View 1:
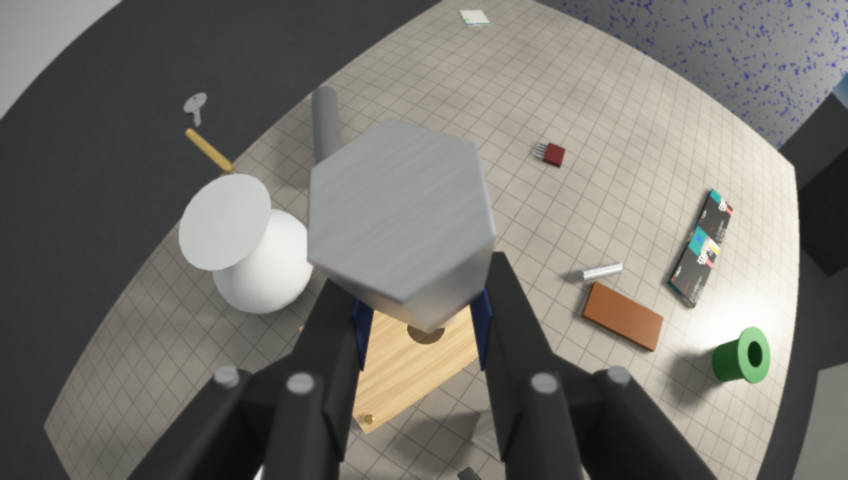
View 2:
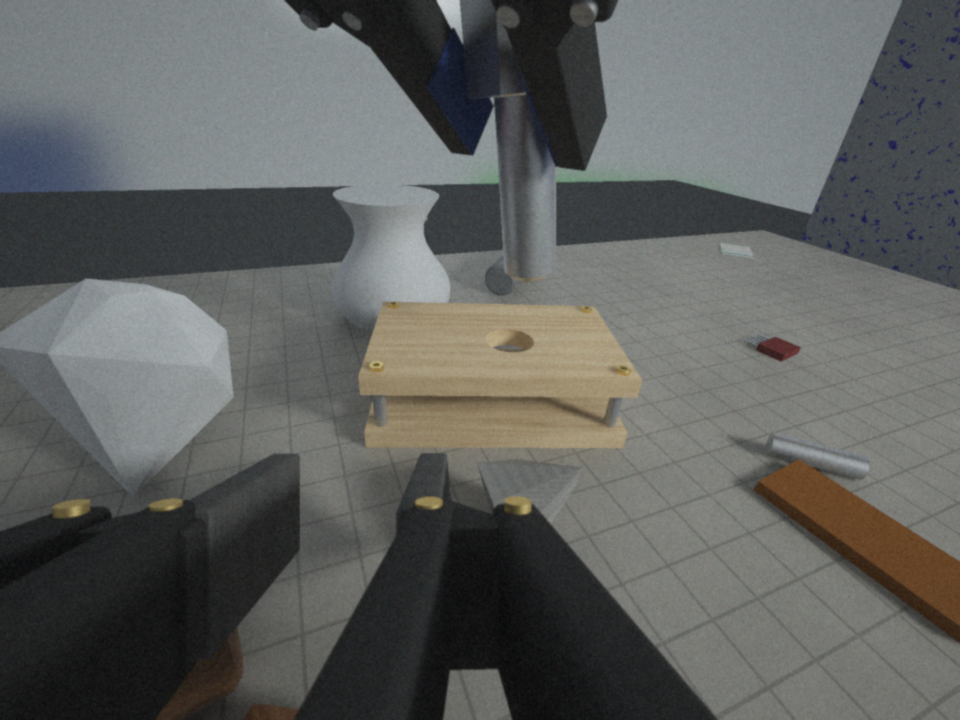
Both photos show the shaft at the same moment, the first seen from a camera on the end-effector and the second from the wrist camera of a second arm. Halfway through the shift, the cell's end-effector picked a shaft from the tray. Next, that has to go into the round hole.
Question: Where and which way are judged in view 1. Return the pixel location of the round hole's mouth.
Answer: (425, 325)

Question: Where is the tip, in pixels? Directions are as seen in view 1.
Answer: (437, 307)

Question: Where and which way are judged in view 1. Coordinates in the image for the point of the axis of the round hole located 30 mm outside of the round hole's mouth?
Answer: (426, 311)

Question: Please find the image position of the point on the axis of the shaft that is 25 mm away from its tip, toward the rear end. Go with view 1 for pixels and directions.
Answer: (432, 295)

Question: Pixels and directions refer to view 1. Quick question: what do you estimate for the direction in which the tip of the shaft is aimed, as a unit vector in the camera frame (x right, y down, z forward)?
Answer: [0.11, 0.34, 0.94]

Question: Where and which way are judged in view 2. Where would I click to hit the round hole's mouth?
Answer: (510, 340)

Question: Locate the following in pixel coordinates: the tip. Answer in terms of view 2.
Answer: (530, 273)

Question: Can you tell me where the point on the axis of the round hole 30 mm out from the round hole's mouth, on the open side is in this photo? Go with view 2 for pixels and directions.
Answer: (516, 270)

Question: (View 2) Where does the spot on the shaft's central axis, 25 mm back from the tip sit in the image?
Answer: (528, 204)

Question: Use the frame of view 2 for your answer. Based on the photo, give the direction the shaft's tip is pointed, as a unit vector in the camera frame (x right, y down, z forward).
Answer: [0.09, 0.85, 0.53]

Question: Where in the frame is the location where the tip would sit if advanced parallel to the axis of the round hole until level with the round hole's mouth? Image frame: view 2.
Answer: (522, 342)

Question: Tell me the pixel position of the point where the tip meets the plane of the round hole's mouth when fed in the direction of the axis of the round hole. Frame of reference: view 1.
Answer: (435, 321)

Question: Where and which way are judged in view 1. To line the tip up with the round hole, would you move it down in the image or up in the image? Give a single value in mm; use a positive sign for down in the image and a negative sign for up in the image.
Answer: 1.9

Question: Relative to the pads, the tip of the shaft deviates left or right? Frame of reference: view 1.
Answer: right

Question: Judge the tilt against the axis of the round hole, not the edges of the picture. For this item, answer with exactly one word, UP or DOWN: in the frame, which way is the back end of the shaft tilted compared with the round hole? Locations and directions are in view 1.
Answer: DOWN

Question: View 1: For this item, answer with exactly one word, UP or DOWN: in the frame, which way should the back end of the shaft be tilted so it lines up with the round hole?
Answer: UP

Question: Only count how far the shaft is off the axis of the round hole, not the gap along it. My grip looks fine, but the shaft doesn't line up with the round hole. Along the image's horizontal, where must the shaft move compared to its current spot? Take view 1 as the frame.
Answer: To the left of it.

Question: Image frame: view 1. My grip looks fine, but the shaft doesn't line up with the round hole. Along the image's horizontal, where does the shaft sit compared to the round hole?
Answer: To the right of it.

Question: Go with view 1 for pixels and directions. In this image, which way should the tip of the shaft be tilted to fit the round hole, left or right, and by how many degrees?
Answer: Left, 6 degrees

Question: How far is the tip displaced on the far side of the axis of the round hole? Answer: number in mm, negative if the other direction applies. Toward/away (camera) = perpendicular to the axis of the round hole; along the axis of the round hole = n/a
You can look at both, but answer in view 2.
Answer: -0.4

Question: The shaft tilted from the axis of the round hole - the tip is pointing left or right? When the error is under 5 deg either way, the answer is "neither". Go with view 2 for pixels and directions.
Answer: right

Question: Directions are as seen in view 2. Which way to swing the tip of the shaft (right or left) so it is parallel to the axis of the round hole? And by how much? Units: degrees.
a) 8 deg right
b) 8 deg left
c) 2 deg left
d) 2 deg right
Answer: b
